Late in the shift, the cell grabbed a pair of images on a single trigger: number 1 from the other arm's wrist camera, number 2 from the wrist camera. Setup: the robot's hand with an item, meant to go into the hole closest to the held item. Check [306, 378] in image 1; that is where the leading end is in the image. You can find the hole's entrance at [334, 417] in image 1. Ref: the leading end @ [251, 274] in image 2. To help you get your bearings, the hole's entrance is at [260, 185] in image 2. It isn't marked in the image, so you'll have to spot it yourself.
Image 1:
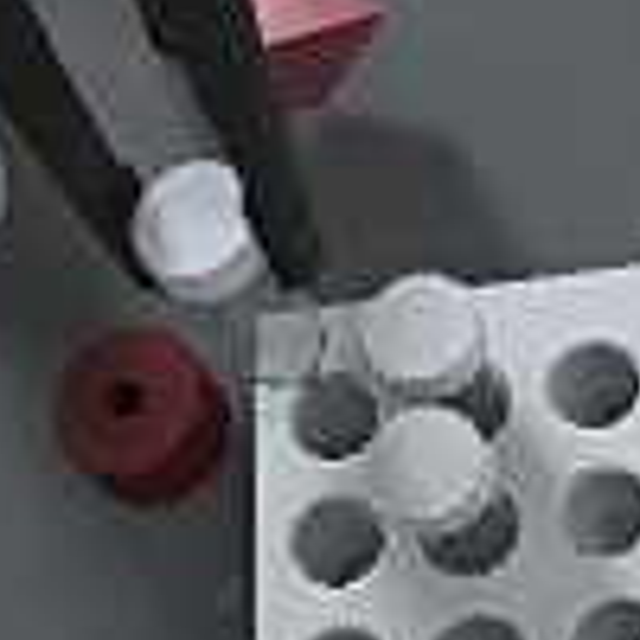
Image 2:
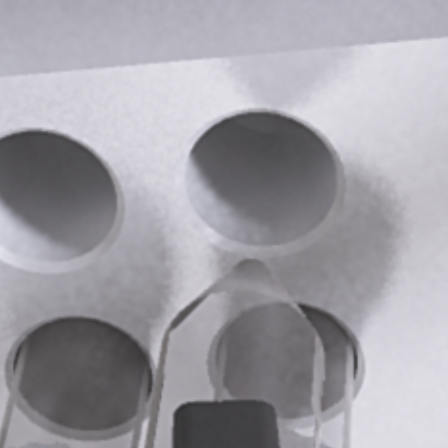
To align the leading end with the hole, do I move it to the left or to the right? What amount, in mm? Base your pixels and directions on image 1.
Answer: 0.1 mm right
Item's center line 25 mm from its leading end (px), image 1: [263, 318]
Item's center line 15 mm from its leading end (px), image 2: [242, 359]
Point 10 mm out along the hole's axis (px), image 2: [254, 233]
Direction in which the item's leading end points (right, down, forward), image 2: [0.07, -0.69, 0.72]
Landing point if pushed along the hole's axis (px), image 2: [261, 184]
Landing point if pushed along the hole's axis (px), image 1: [334, 416]
